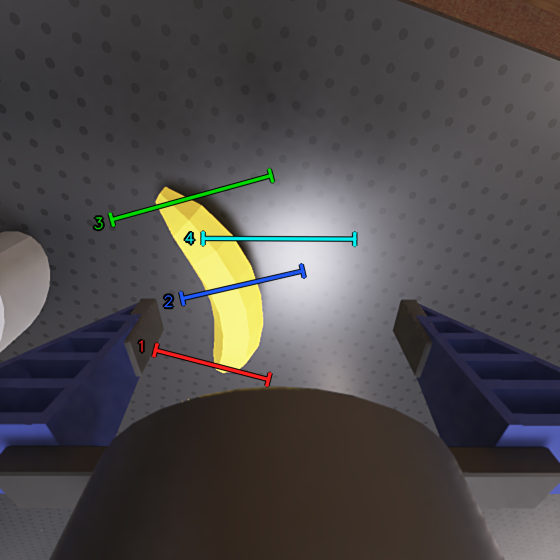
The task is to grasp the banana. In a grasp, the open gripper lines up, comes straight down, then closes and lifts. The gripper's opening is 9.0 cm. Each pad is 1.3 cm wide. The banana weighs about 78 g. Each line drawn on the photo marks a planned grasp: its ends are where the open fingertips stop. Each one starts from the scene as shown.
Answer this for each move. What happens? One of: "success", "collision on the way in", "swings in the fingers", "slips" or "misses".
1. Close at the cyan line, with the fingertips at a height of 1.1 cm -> collision on the way in
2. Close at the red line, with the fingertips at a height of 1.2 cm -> slips
